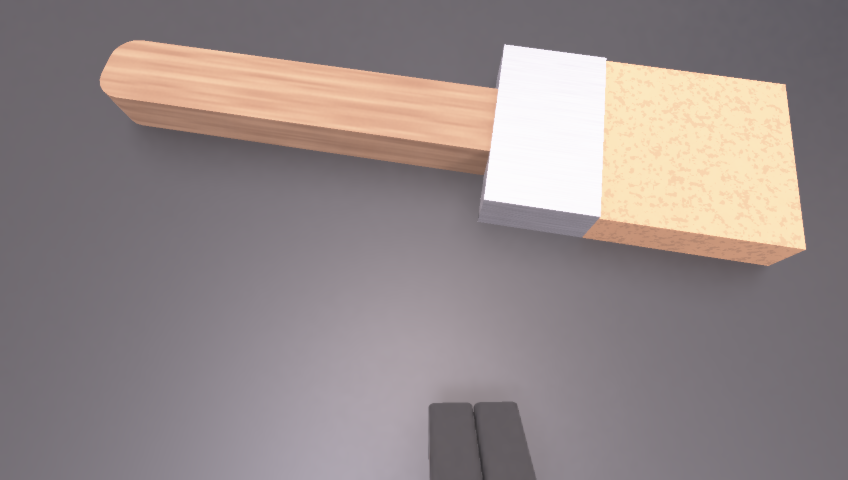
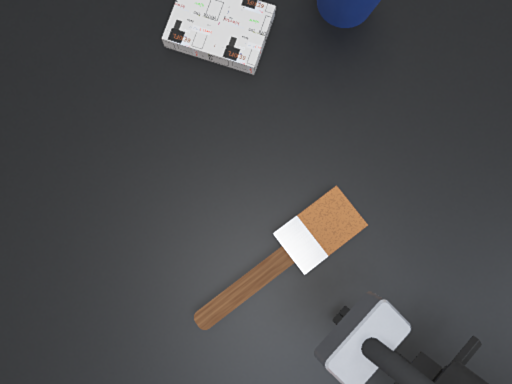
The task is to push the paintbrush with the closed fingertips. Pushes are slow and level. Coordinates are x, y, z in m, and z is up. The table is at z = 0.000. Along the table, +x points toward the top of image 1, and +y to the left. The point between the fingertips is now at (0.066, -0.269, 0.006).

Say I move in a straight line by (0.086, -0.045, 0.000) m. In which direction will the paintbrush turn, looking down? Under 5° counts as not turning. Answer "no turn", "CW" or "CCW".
CCW

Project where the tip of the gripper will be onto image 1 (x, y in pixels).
(627, 84)
